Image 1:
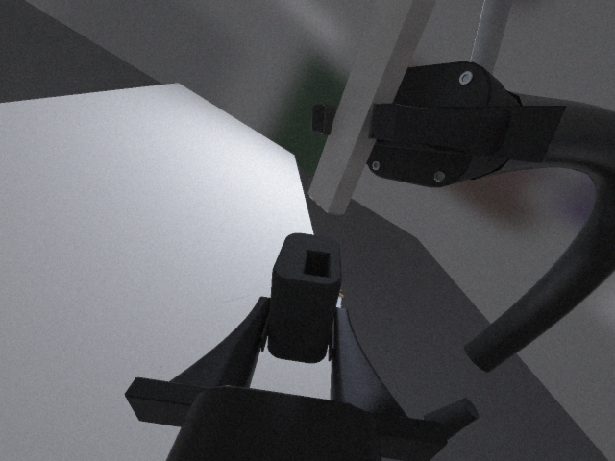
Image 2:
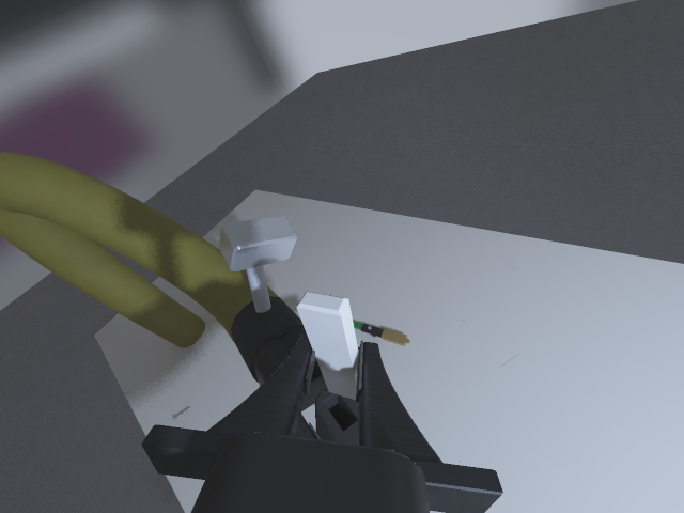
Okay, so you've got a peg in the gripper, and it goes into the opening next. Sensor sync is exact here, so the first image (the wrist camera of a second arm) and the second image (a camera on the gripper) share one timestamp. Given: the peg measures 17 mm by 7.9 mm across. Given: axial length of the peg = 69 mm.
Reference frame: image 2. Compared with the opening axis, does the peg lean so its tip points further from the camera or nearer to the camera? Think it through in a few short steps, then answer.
Tip at (347, 390)
50 mm back along its center line: (331, 333)
If it were straight, that would be at (352, 319)
The difference has a component of 12.4 px nearer to the camera
At about 1.82 px/mm, that's 12.4 / 1.82 = 6.8 mm
Its back end leans asin(6.8 / 50) = 8° that way, so its tip points further from the camera
Answer: Further
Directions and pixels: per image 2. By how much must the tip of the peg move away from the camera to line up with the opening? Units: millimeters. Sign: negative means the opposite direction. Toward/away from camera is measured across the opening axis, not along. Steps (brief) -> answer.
Image 2: tip at (347, 390), opening at (340, 410)
Image 1: tip at (324, 206), opening at (317, 262)
Let g be the gap along the axis, d the offset away from image 2's camera, and s the offset to the right in image 2
s ≈ 3.1 mm
In image 2 it looks 9.2 mm out along the axis: 0.48 g + 0.88 d - 0.02 s = 9.2
In image 1 it looks 23.0 mm out along the axis: 0.86 g - 0.4 d + 0.32 s = 23.0
Solving: g = 24.3 mm, d = -2.7 mm
Answer: +2.7
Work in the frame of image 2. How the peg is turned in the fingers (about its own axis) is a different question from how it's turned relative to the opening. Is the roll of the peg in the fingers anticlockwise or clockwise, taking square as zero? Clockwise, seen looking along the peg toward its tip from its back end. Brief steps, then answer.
Across its tip, its midline runs from (334, 386) to (360, 394)
Square in the fingers, that would run from (333, 389) to (361, 390)
So it's rolled about 14° clockwise
Answer: Clockwise
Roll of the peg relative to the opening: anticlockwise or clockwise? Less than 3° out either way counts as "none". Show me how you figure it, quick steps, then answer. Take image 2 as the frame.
Across its tip, its midline runs from (334, 386) to (360, 394)
Matched to the opening, that would run from (339, 379) to (356, 401)
So it's rolled about 33° anticlockwise
Answer: Anticlockwise
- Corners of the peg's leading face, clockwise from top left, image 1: (310, 197), (321, 199), (338, 215), (327, 213)
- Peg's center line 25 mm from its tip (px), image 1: (348, 144)
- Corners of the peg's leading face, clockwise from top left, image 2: (336, 381), (362, 388), (359, 399), (332, 391)
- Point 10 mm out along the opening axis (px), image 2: (341, 400)
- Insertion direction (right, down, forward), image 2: [-0.05, 0.84, 0.54]
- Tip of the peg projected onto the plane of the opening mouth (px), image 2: (345, 415)
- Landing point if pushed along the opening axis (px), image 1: (316, 257)
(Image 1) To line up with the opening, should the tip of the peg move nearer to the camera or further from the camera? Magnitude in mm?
4.0 mm nearer
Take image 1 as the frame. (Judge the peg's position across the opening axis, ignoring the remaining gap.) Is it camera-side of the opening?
No.
